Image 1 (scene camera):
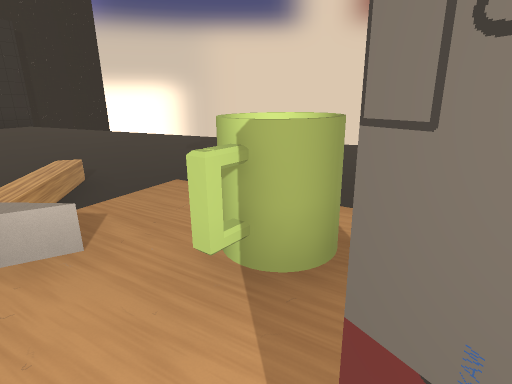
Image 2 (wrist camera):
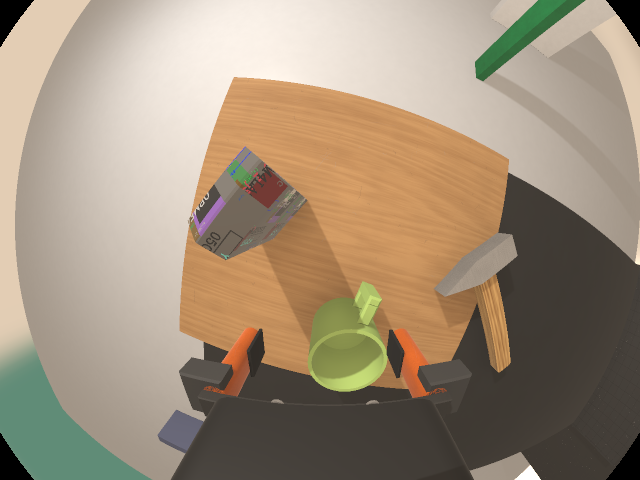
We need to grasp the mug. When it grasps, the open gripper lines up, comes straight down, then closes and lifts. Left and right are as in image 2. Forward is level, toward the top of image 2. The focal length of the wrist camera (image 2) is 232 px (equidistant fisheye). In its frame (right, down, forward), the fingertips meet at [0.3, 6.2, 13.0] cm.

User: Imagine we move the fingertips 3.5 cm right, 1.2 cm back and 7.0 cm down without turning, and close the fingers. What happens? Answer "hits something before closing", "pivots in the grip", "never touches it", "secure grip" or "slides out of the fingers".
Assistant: secure grip

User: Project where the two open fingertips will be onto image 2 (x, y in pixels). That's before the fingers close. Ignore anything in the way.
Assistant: [322, 314] and [404, 312]

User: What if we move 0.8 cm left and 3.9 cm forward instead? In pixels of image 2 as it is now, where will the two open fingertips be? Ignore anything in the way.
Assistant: [245, 280] and [380, 282]

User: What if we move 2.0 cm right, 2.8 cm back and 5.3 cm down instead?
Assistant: [304, 338] and [392, 336]

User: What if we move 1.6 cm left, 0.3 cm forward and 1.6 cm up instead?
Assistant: [230, 347] and [367, 353]

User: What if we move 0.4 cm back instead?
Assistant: [264, 346] and [386, 347]

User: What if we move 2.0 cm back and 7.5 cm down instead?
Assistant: [285, 319] and [366, 320]

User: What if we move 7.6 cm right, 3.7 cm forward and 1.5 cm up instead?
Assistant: [400, 293] and [509, 283]
